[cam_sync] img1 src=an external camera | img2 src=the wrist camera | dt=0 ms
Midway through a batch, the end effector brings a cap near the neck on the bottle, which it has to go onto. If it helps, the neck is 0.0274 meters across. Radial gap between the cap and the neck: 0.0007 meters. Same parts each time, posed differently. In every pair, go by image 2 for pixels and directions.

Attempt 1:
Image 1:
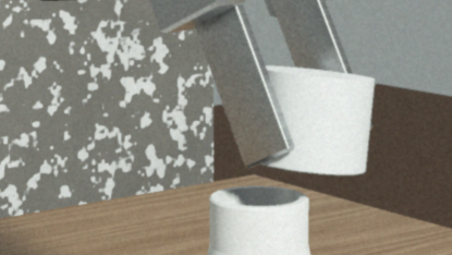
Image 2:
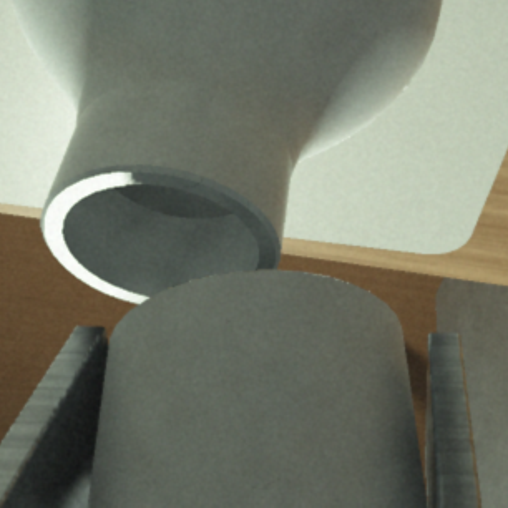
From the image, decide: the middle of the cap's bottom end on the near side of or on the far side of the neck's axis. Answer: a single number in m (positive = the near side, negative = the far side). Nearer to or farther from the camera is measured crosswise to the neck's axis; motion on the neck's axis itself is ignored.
-0.005
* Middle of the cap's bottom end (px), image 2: (259, 348)
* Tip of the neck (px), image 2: (161, 247)
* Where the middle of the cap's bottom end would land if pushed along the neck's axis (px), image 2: (267, 286)

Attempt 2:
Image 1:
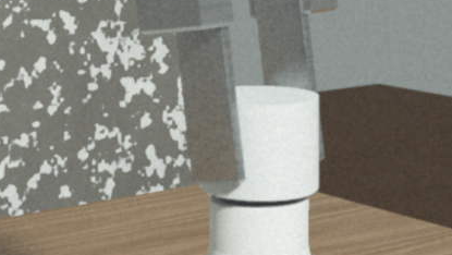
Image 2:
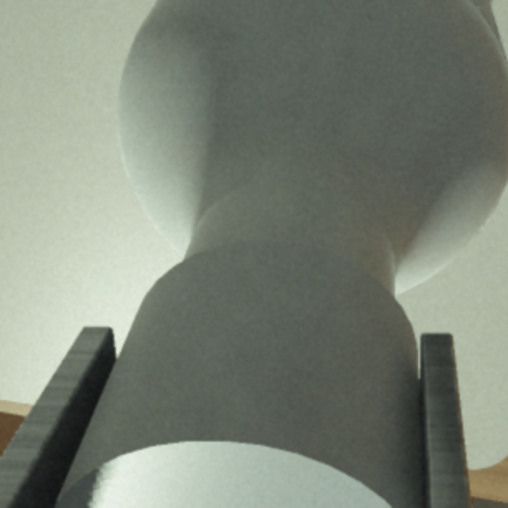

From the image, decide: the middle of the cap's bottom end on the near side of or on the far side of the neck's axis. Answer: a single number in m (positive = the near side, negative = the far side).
0.000
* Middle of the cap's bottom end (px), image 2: (275, 355)
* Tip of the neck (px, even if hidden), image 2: (278, 339)
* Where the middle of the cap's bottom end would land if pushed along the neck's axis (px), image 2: (278, 339)

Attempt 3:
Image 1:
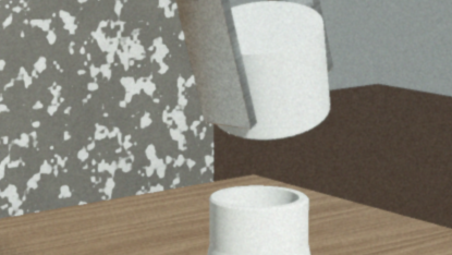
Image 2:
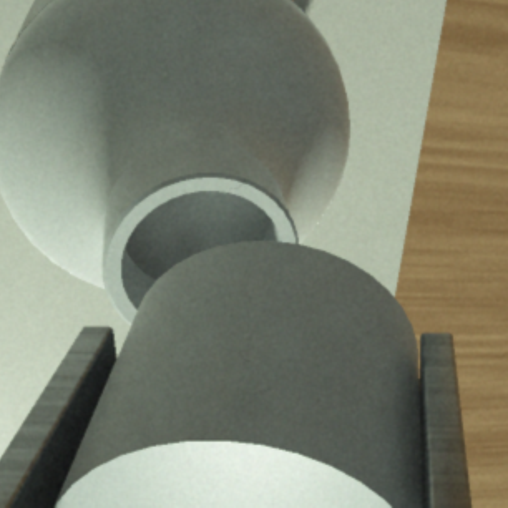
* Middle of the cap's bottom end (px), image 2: (275, 355)
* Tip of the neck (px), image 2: (204, 264)
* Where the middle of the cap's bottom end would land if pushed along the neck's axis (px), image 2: (246, 255)

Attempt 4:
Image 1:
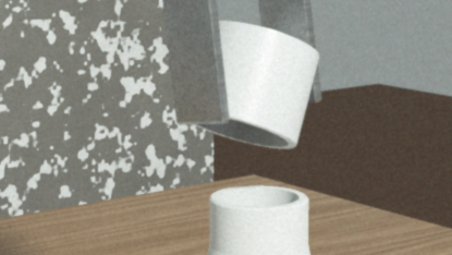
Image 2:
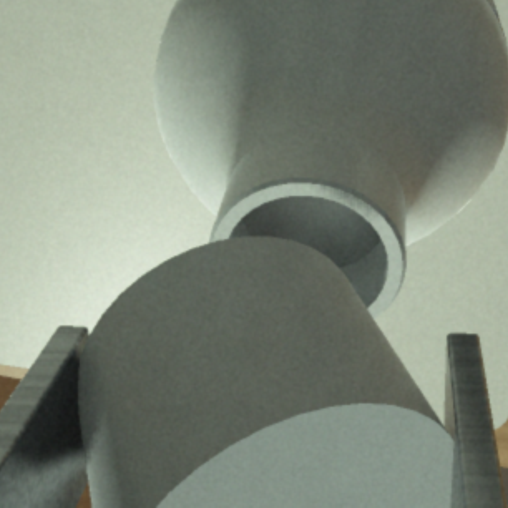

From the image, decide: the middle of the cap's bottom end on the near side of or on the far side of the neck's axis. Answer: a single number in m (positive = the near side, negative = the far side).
0.000
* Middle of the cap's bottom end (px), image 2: (226, 357)
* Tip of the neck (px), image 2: (306, 264)
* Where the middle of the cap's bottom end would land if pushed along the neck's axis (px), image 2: (253, 252)
